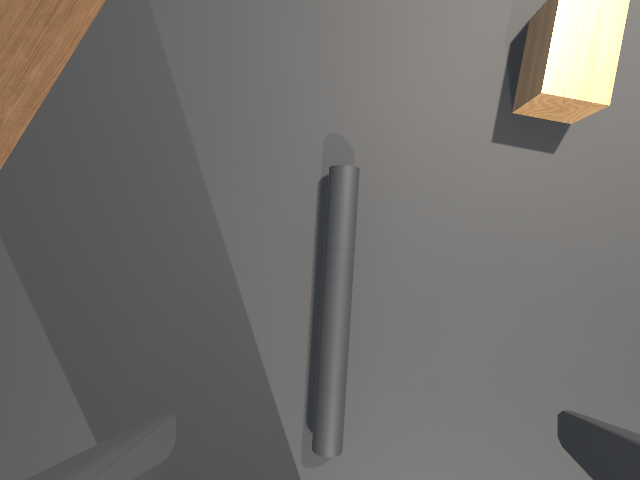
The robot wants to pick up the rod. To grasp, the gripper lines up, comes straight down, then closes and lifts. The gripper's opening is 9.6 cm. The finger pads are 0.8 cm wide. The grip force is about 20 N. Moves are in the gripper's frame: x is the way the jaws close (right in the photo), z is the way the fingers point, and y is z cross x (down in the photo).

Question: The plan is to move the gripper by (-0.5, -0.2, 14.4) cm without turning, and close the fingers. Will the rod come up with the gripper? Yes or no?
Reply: No

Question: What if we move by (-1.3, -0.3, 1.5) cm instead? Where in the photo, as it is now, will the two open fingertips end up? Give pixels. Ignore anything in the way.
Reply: (152, 391) and (481, 389)

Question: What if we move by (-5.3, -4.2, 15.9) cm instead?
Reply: (190, 250) and (332, 248)

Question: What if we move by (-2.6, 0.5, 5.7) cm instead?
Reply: (167, 372) and (404, 371)

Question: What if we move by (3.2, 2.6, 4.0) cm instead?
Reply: (308, 445) and (580, 444)
